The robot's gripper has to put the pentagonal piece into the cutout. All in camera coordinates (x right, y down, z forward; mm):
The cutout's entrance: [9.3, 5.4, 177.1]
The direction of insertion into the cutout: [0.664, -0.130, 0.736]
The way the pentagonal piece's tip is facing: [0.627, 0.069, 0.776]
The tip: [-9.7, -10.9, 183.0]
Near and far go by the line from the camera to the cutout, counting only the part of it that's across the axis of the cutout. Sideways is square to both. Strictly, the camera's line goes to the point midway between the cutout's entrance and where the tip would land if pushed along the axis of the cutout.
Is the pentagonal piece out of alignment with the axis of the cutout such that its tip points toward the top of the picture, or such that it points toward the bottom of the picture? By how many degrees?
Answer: Down, 11°
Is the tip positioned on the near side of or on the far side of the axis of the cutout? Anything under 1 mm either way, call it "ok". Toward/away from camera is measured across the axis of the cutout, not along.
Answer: Far side
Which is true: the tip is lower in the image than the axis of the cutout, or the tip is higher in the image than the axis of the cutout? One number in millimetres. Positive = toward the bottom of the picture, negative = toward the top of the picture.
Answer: -19
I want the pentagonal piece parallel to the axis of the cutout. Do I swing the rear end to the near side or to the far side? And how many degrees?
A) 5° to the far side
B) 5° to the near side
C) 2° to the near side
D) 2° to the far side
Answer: A
